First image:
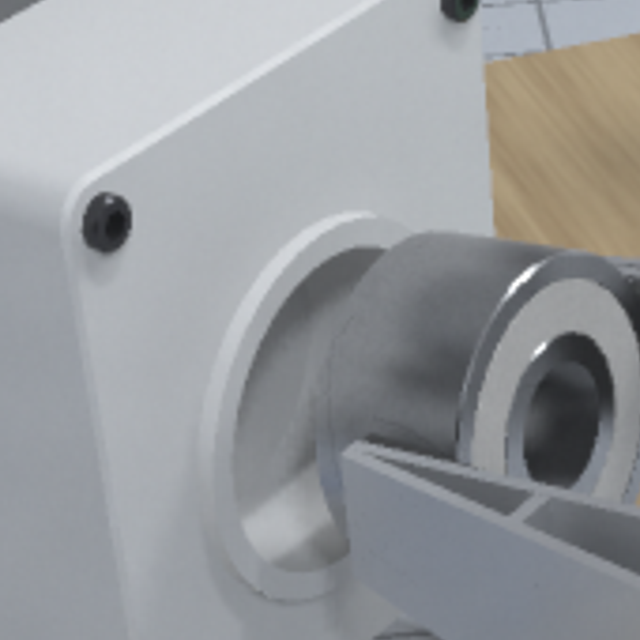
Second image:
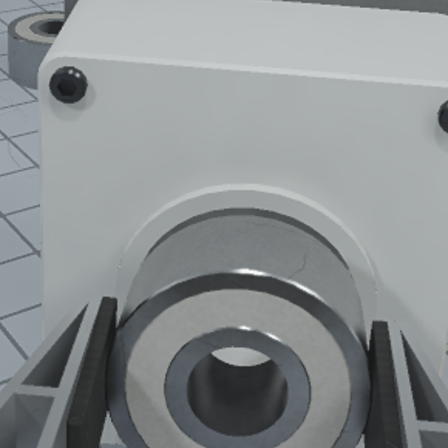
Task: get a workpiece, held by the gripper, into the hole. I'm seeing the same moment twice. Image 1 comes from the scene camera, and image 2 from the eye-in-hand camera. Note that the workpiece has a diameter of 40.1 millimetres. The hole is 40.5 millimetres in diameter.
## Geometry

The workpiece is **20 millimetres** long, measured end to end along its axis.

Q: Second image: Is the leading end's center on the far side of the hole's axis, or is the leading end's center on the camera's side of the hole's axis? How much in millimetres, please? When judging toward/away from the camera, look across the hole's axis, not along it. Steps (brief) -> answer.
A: The second image: leading end at [243, 325], hole at [244, 304]
The first image: leading end at [424, 402], hole at [338, 411]
Let g be the gap along the axis, d the offset away from the second image's camera, and s the offset to the right in the second image
s ≈ 0.0 mm
In the second image it looks 3.5 mm out along the axis: 0.58 g + 0.81 d = 3.5
In the first image it looks 9.3 mm out along the axis: 0.83 g + 0.34 d + 0.43 s = 9.3
Solving: g = 13.4 mm, d = -5.2 mm
Answer: 5.2 mm to the camera's side

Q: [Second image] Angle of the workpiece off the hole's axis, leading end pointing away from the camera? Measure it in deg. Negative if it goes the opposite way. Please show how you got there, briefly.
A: Leading end at [243, 325]
10 mm back along its center line: [240, 357]
If it were straight, that would be at [240, 364]
The difference has a component of 6.6 px towards the camera
At about 5.09 px/mm, that's 6.6 / 5.09 = 1.3 mm
Its tail end leans asin(1.3 / 10) = 7° that way, so its leading end points away from the camera
Answer: 7
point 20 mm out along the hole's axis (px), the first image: [474, 456]
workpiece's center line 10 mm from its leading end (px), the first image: [492, 415]
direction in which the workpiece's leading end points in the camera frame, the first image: [-0.82, -0.22, 0.53]
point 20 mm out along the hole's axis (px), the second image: [239, 377]
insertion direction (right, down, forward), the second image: [0.06, -0.41, 0.91]
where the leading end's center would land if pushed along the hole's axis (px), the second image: [247, 280]
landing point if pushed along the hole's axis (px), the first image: [334, 374]

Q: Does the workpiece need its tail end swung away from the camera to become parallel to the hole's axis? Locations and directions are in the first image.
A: yes

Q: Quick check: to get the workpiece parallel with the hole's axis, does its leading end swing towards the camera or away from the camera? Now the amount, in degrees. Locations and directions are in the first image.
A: 5 deg towards

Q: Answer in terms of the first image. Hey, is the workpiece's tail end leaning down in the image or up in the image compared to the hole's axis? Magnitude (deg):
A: 6 deg up

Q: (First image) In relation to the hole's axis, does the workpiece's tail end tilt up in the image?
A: yes
